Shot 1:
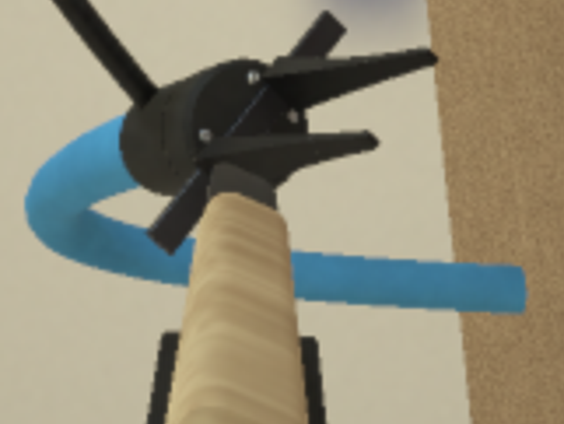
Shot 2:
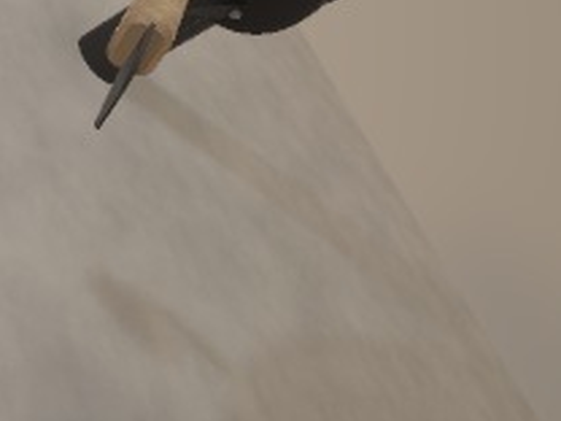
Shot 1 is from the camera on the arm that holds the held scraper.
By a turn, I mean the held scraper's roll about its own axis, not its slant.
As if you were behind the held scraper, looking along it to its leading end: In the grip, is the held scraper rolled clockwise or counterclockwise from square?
Clockwise
